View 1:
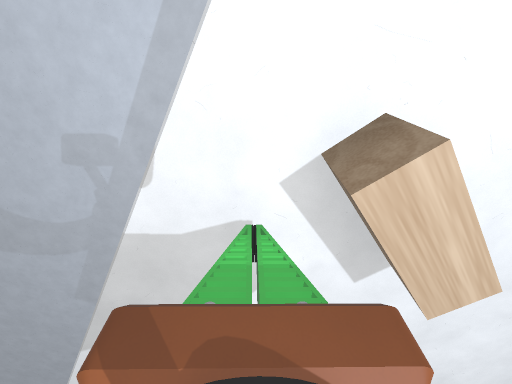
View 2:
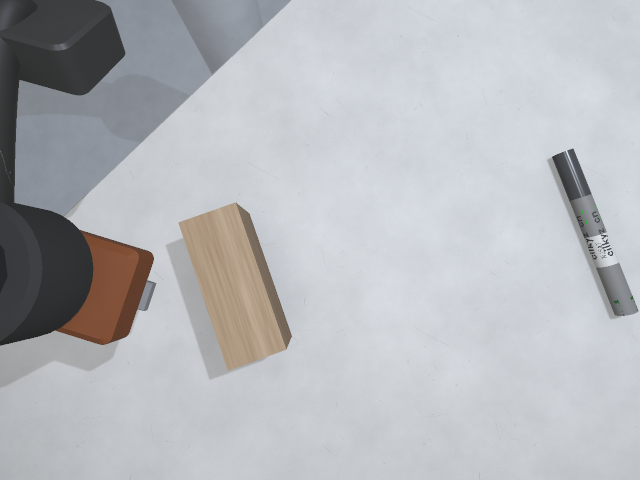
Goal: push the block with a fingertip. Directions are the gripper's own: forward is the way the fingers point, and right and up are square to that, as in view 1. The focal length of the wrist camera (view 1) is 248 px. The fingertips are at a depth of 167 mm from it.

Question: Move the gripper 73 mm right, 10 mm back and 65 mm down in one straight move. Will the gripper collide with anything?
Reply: No.
